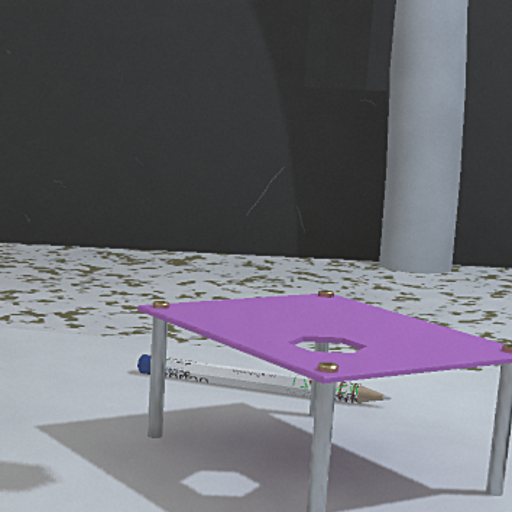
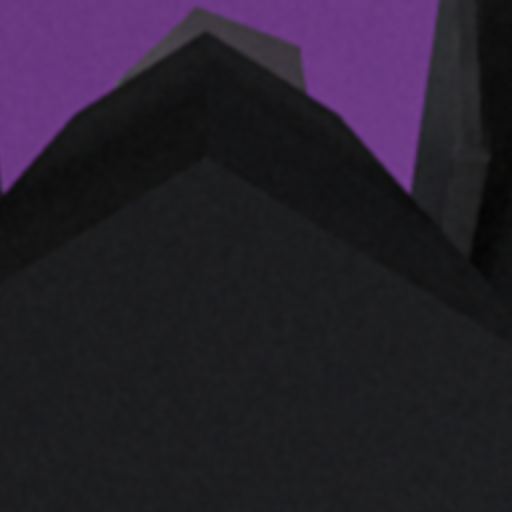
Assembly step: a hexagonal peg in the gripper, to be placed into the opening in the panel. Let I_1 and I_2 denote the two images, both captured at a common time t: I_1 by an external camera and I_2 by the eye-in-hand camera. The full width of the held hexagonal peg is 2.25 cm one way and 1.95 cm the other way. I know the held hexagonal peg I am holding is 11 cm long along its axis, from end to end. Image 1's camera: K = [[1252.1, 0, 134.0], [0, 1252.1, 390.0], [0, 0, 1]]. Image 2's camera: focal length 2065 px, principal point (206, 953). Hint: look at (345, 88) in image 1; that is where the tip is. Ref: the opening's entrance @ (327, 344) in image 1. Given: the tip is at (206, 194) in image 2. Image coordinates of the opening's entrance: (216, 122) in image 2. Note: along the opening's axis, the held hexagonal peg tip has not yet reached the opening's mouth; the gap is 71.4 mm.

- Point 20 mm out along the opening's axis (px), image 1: (333, 275)
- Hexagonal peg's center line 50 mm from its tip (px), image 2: (206, 288)
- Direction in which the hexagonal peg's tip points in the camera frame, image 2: [0.00, -0.43, 0.90]
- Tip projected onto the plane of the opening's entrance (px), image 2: (206, 126)
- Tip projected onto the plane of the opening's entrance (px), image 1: (324, 344)
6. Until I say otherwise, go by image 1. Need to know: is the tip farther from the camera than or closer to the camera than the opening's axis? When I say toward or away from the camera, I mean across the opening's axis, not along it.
Closer
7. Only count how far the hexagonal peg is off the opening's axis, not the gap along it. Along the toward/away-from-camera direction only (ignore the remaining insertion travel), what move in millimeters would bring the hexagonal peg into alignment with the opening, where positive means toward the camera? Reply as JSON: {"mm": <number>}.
{"mm": -0.8}
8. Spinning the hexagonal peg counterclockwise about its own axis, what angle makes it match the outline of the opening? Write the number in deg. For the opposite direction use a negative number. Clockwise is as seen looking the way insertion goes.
10
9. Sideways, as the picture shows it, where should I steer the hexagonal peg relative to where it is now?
Further right
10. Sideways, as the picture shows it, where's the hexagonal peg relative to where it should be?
Too far left
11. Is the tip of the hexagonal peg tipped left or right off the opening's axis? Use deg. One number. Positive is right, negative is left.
0
